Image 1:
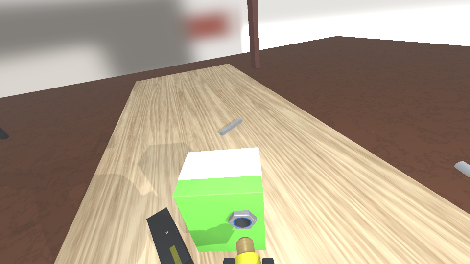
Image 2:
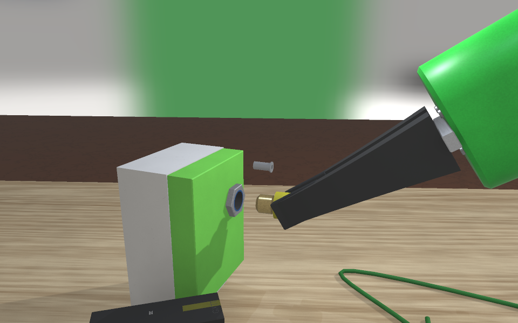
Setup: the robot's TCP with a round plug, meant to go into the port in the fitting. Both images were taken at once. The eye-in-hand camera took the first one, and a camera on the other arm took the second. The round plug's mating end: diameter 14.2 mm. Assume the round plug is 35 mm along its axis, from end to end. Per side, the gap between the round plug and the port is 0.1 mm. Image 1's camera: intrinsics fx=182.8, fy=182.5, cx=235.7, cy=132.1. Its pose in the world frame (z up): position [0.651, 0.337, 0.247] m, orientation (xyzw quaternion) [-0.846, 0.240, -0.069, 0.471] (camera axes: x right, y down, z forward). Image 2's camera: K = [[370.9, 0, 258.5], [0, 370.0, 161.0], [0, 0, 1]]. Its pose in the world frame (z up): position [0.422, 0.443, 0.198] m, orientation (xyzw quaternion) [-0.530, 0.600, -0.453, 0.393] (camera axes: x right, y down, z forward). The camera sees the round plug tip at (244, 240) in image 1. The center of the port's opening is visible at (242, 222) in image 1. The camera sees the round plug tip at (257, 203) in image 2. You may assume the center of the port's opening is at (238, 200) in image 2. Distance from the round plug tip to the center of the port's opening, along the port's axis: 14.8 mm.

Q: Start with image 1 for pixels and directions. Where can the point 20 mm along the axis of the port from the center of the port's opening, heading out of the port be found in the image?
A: (242, 246)

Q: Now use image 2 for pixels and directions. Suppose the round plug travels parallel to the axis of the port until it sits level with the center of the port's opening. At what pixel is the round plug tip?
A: (239, 200)

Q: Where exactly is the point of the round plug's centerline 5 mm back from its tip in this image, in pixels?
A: (263, 203)

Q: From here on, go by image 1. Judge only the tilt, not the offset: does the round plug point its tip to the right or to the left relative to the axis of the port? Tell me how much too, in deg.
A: 8° left

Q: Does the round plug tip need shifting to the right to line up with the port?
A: no

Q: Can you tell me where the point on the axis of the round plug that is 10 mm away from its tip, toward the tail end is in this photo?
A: (246, 253)

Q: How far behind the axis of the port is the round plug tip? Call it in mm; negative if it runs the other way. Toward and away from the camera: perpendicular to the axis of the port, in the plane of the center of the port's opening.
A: 0

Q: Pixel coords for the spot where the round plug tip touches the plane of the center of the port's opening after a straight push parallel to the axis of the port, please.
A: (243, 222)

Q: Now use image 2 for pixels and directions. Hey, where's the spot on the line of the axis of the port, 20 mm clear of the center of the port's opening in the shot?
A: (263, 204)

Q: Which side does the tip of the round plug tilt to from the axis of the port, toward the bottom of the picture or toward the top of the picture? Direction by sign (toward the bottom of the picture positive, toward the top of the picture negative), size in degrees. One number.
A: +4

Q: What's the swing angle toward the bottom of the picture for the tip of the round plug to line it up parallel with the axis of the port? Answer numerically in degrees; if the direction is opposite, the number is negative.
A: -4
